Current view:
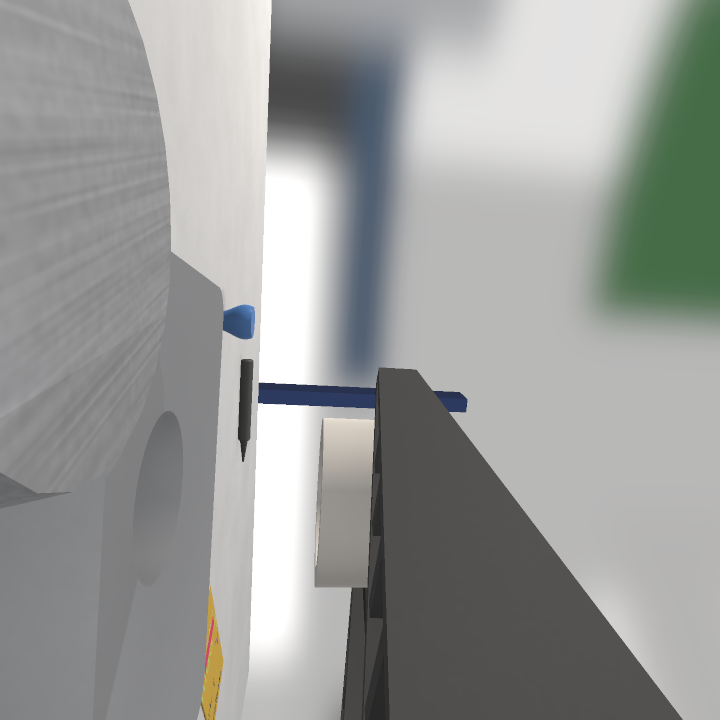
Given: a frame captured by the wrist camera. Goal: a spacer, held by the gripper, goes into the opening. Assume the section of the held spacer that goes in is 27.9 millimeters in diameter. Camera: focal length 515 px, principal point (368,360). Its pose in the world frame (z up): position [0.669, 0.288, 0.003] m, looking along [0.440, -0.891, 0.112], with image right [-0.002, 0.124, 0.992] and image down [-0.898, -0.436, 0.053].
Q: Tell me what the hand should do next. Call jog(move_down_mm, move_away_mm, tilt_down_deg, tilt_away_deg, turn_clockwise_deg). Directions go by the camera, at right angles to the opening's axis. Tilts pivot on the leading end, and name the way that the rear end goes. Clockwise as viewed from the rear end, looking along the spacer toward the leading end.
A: jog(0.0, 0.0, 0, 0, 0)
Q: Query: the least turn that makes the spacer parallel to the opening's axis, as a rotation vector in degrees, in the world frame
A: [0, 0, 0]
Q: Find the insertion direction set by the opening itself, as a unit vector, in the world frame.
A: [0.00, 0.00, -1.00]
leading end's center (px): (318,499)
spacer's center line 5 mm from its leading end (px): (347,499)
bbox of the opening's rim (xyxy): [132, 410, 183, 586]
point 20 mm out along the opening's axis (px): (283,497)
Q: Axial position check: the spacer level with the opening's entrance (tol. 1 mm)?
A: no
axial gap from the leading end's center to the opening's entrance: 26.0 mm
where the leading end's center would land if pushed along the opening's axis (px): (161,495)
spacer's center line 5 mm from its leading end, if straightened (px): (347,499)
